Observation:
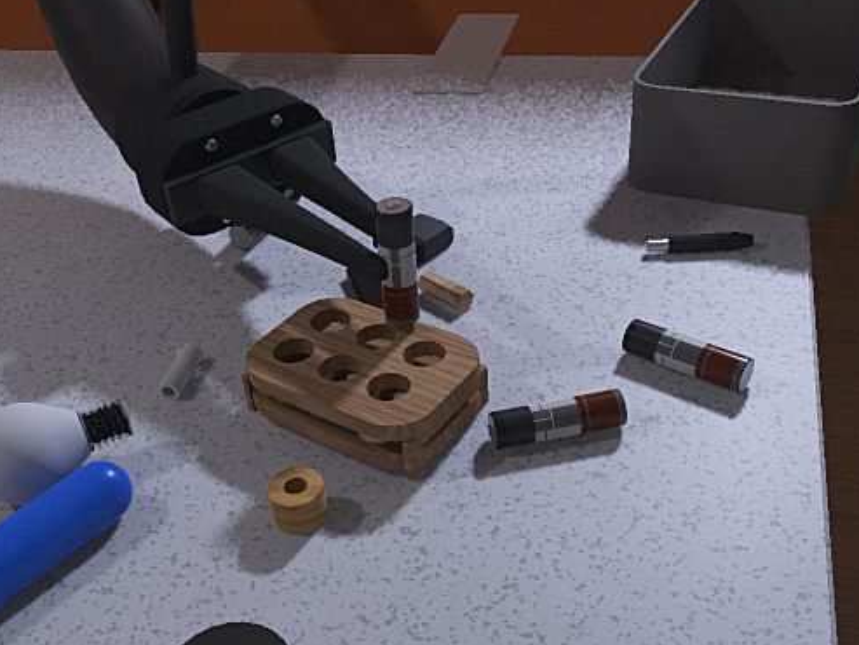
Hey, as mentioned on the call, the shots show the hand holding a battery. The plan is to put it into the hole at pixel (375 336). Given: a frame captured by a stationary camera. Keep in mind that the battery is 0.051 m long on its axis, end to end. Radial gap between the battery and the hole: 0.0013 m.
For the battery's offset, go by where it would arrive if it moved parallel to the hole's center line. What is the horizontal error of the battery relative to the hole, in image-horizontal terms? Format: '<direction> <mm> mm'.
right 11.5 mm

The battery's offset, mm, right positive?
11.5 mm

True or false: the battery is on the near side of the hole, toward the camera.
False

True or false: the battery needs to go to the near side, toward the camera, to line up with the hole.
True
